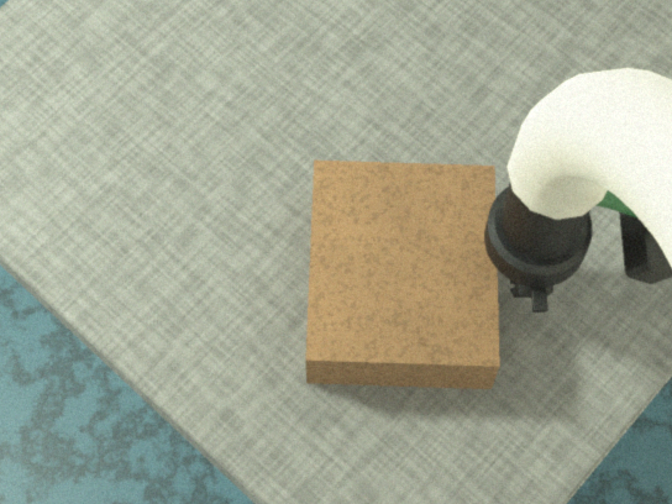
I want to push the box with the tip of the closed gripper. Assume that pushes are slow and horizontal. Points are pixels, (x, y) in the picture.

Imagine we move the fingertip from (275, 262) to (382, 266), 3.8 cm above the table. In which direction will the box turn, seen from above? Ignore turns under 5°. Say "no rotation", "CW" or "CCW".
no rotation
